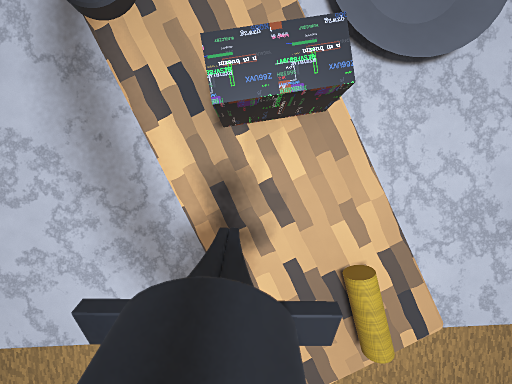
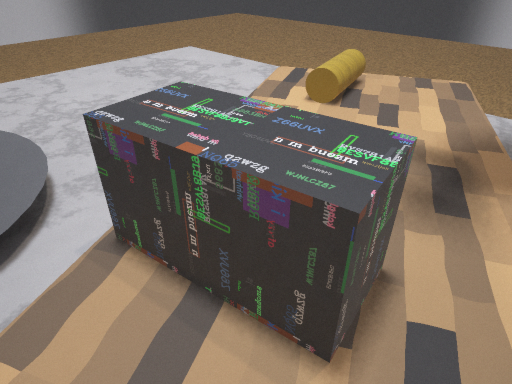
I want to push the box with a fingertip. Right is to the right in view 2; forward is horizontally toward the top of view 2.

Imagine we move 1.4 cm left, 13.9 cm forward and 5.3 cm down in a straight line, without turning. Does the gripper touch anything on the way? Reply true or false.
false
